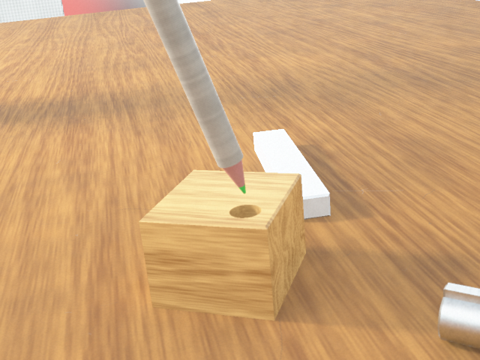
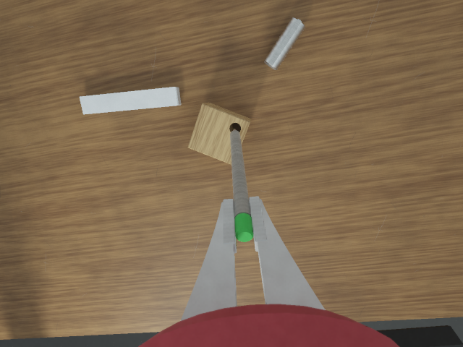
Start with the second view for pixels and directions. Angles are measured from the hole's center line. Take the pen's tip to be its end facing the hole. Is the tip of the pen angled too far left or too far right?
Too far left

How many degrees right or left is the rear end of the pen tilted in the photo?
7° right.

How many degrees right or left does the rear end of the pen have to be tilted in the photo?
7° left.

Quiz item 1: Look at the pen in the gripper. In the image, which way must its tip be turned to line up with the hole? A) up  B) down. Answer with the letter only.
B
